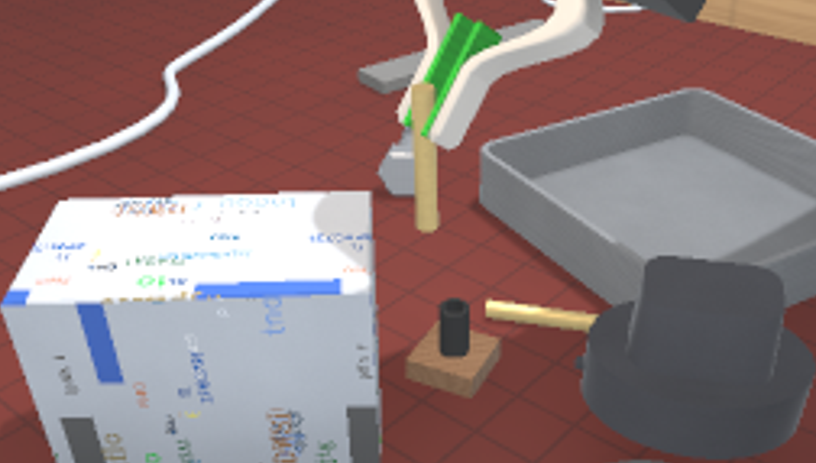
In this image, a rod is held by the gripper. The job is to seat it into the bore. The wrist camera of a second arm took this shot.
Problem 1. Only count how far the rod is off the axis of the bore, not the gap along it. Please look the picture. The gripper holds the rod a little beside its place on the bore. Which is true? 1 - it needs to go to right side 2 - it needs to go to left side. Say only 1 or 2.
1

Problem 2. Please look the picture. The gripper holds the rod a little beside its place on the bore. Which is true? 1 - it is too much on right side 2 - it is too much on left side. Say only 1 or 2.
2

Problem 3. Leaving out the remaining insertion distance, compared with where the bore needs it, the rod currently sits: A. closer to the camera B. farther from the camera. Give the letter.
A
